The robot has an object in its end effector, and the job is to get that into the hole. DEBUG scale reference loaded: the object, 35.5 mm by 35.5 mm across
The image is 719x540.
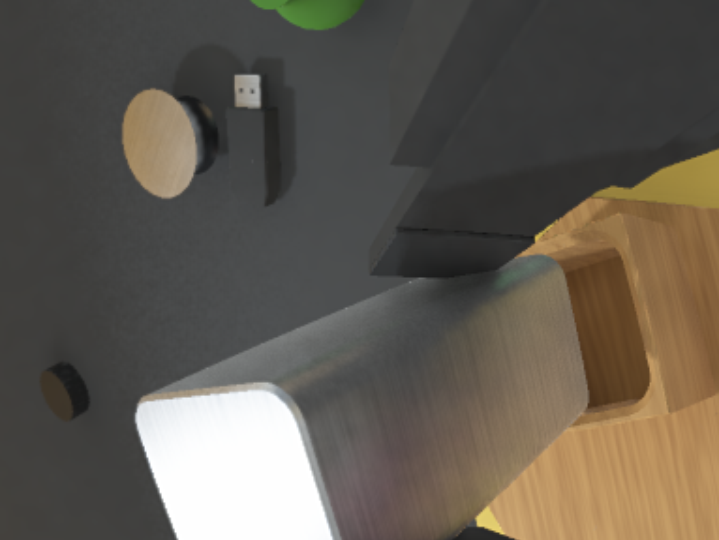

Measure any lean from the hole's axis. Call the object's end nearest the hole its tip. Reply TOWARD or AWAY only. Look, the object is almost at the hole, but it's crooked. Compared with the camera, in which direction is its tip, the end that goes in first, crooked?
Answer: AWAY

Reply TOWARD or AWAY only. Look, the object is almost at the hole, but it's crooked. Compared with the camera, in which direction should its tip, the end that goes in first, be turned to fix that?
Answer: TOWARD

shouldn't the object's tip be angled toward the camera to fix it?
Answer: yes

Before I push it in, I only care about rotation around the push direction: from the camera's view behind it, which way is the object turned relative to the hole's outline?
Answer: Clockwise

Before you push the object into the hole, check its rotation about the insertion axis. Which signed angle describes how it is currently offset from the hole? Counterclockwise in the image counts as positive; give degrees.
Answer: -9°

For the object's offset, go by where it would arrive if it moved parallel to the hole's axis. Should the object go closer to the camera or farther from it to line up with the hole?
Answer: Closer

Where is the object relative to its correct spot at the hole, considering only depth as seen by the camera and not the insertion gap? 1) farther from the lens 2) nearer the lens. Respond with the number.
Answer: 1

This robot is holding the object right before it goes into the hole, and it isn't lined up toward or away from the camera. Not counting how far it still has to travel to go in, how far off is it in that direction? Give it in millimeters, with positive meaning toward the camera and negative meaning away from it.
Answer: -4.7 mm

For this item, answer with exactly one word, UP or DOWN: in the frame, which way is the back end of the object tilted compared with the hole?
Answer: DOWN
